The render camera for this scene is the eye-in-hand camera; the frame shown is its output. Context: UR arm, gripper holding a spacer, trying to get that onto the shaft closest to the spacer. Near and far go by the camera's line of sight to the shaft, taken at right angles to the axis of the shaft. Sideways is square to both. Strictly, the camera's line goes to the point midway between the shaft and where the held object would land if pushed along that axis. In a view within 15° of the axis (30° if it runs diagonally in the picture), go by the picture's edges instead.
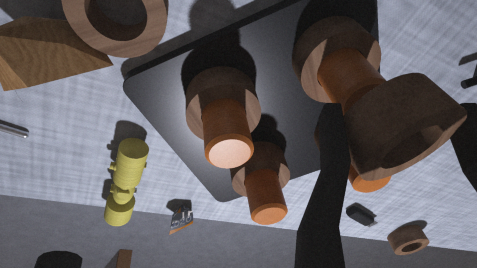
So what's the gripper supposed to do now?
Tilt the spacer's tail end 3 degrees left and 15 degrees toward the camera, pivoting on its leading end. Move the spacer 2 mm left and 2 mm away from the camera. Then push it straight on.
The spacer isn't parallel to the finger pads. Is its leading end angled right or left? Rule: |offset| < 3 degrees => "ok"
left
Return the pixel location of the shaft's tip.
(366, 103)
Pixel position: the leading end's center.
(380, 113)
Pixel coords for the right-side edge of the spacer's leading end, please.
(428, 79)
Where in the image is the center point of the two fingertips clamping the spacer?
(393, 111)
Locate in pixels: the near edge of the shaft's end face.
(356, 90)
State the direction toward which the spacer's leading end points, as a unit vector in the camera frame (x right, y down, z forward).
[-0.34, -0.74, 0.58]
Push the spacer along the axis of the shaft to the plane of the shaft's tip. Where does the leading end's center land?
(368, 98)
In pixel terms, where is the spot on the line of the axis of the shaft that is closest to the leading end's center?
(378, 118)
